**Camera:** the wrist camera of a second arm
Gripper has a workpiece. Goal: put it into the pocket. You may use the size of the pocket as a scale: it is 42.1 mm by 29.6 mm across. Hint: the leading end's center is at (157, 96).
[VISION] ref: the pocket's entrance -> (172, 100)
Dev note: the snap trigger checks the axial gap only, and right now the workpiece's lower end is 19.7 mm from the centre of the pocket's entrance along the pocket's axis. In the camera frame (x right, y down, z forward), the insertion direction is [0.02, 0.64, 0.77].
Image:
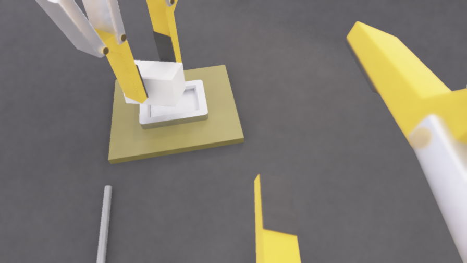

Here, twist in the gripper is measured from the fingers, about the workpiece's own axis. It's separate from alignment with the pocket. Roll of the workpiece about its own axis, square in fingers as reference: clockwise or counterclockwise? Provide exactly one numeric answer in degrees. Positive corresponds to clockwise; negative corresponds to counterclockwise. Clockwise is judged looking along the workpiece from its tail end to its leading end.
-21
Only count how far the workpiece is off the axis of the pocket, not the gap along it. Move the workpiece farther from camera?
Yes
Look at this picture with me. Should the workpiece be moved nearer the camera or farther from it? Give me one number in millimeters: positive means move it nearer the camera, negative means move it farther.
-11.3 mm
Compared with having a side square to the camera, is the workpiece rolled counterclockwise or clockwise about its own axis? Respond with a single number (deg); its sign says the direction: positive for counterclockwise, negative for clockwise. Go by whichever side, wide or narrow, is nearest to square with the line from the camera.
-26
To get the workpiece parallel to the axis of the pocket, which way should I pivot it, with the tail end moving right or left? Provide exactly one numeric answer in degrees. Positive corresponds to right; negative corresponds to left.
-5
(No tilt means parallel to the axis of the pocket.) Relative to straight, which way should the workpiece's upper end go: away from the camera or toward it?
Its upper end should go toward the camera.
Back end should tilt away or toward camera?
toward
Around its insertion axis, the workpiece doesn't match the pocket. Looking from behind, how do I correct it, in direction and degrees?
Counter-clockwise by 19°
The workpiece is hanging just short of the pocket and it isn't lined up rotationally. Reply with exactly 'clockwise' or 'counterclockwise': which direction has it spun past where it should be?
clockwise
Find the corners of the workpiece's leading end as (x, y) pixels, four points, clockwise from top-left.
(140, 86), (184, 89), (175, 106), (128, 103)
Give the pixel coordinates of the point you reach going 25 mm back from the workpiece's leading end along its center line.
(151, 69)
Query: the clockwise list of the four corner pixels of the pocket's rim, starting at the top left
(149, 92), (194, 86), (197, 108), (149, 115)
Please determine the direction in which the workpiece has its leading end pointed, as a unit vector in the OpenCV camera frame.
[0.01, 0.79, 0.62]
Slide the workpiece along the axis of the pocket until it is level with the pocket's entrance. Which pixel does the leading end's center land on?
(162, 112)
